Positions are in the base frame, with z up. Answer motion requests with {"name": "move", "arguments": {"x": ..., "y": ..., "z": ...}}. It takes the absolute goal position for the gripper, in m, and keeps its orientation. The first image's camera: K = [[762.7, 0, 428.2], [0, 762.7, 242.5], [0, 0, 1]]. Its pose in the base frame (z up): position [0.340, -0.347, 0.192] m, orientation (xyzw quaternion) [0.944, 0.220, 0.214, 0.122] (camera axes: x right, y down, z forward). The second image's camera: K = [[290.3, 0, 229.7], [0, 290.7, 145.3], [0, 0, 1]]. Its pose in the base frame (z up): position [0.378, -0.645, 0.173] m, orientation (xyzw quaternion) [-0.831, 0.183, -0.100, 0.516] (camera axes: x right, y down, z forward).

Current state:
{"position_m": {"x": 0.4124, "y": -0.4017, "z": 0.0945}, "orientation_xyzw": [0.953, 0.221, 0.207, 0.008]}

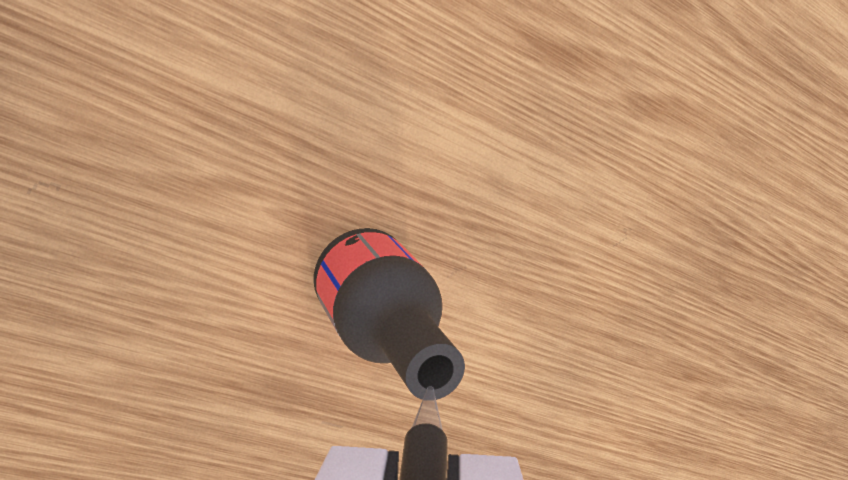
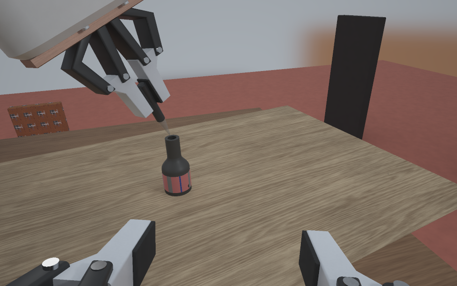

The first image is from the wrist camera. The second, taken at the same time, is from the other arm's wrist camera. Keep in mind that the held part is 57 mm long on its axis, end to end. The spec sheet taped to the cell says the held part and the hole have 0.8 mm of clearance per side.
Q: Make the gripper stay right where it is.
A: {"name": "move", "arguments": {"x": 0.4124, "y": -0.4017, "z": 0.0945}}

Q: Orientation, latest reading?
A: [0.953, 0.221, 0.207, 0.008]
